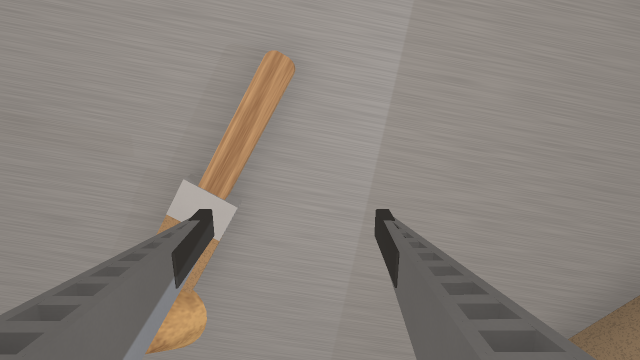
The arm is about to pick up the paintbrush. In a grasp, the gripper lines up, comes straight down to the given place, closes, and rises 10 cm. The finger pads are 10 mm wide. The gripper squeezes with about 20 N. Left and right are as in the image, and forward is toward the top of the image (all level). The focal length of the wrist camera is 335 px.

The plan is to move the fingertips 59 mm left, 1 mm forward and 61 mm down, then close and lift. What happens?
It's held firmly, and lifts cleanly.

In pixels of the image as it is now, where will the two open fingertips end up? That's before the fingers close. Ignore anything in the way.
[147, 182] and [264, 182]

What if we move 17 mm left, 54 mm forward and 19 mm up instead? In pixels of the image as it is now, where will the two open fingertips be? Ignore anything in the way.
[136, 98] and [342, 99]

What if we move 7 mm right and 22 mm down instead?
[239, 205] and [380, 205]
